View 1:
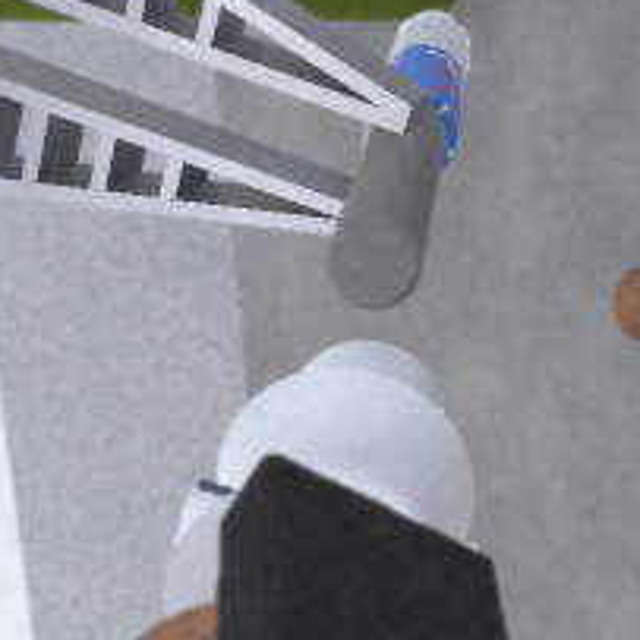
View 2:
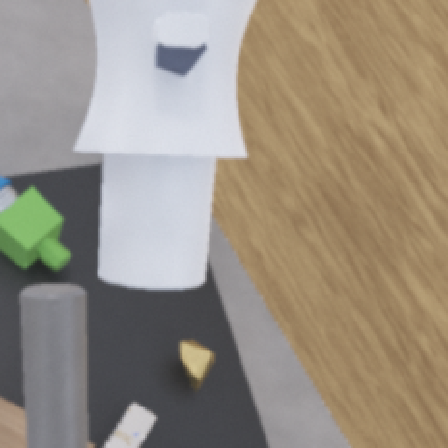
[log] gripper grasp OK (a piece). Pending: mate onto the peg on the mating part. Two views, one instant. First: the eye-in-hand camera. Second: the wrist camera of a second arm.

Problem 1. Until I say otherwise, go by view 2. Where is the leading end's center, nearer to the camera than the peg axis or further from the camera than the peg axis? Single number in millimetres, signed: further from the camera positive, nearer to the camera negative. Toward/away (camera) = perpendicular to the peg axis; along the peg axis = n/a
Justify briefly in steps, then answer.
View 2: leading end at (151, 279), peg at (52, 288)
View 1: leading end at (366, 412), peg at (373, 264)
Let g be the gap along the axis, d the offset away from view 2's camera, and s the offset to the right in view 2
s ≈ 14.4 mm
In view 2 it looks 1.0 mm out along the axis: 0.99 g + 0.17 d - 0.01 s = 1.0
In view 1 it looks 3.4 mm across the axis (right is positive): 1.0 d - 0.05 s = 3.4
Solving: g = 0.4 mm, d = 4.1 mm
Answer: 4.1
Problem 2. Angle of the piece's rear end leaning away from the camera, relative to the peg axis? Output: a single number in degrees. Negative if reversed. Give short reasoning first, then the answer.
Leading end at (151, 279)
30 mm back along its center line: (166, 57)
If it were straight, that would be at (154, 58)
The difference has a component of 0.7 px nearer to the camera
At about 1.21 px/mm, that's 0.7 / 1.21 = 0.6 mm
Its rear end leans asin(0.6 / 30) = 1° that way, so its leading end points further from the camera
Answer: -1
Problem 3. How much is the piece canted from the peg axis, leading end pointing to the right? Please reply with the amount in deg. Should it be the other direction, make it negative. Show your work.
Leading end at (151, 279)
30 mm back along its center line: (166, 57)
If it were straight, that would be at (154, 58)
The difference has a component of 11.5 px to the right
At about 7.4 px/mm, that's 11.5 / 7.4 = 1.6 mm
Its rear end leans asin(1.6 / 30) = 3° that way, so its leading end points to the left
Answer: -3
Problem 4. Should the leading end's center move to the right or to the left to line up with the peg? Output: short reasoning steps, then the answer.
Leading end at (151, 279), peg at (52, 288)
Gap along the axis ≈ 0.5 mm
Pushed straight on, it lands at (150, 282)
Its miss has a component of 98.0 px to the right
Scale that way ≈ 6.78 px/mm
Offset = 98.0 / 6.78 = 14.5 mm
Answer: left
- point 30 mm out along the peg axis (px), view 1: (343, 372)
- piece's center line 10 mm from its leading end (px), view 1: (354, 454)
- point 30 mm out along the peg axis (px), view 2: (46, 60)
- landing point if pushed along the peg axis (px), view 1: (367, 410)
